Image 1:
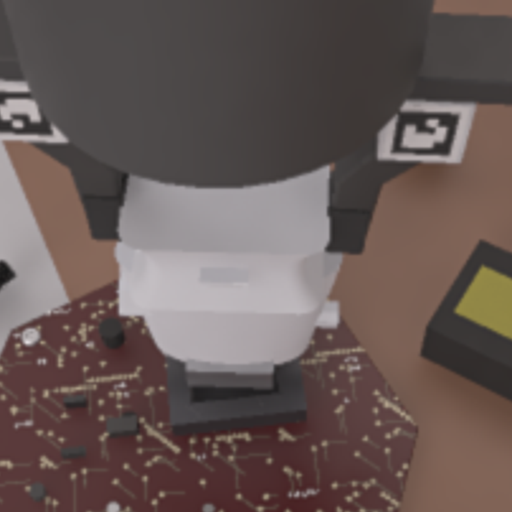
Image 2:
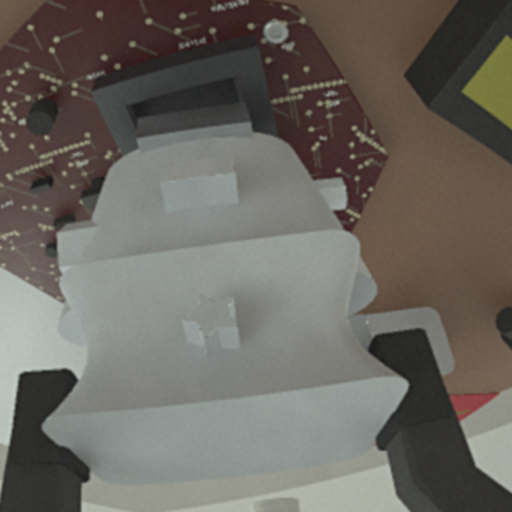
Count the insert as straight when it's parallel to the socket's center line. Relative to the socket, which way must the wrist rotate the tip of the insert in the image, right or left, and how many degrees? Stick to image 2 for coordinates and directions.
Right, 2 degrees
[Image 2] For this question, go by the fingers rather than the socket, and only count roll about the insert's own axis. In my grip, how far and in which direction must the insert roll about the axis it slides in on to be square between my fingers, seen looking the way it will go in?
2° clockwise
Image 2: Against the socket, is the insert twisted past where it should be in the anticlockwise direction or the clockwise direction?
clockwise
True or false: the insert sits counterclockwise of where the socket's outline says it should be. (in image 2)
False.
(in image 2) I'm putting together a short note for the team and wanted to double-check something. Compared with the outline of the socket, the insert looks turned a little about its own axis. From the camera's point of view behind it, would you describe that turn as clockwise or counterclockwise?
Clockwise
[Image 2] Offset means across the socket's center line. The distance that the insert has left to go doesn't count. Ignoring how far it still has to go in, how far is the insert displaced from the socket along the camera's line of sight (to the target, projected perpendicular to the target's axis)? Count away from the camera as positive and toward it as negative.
+1.0 mm
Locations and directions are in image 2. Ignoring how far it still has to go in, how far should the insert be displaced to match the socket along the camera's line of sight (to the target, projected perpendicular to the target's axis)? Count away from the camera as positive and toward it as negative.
-1.0 mm
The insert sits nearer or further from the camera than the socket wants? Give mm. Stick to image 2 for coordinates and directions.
Further, 1.0 mm.
